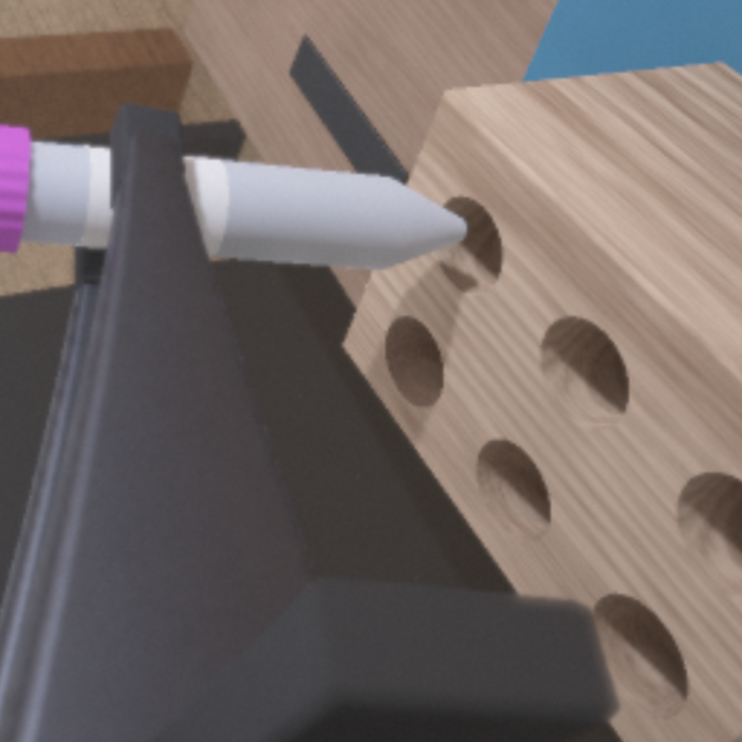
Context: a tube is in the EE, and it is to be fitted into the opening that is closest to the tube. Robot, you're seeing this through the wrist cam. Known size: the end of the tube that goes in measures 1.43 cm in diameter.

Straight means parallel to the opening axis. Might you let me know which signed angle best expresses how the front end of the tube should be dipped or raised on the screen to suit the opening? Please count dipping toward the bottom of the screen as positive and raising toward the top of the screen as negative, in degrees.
-13°
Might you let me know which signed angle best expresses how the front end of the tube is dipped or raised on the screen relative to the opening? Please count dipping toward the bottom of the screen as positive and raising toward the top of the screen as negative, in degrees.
+13°
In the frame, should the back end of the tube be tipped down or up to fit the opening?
down
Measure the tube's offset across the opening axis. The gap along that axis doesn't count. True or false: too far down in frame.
False
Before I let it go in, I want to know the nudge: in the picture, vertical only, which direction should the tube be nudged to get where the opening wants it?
Down
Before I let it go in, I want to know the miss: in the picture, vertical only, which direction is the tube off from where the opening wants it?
Up
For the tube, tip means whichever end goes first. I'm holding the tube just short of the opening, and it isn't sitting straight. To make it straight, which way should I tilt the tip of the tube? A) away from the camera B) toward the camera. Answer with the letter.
A
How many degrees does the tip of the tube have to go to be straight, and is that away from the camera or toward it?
10°, away from the camera
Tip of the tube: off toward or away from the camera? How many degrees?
Toward, 10°
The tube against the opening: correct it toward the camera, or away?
away
